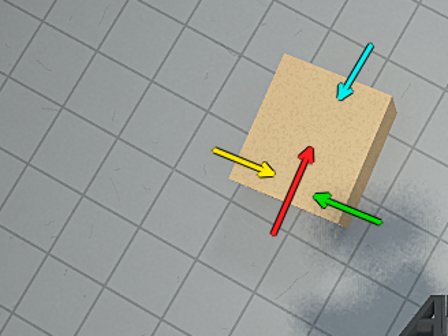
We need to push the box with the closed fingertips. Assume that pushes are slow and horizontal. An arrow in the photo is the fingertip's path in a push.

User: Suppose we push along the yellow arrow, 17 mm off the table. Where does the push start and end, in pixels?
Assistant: From (214, 150) to (272, 173)

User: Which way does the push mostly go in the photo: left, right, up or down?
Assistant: right

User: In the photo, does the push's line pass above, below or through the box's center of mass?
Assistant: Below it

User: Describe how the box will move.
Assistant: It slides, and turns counterclockwise by about 20° (seen from above).
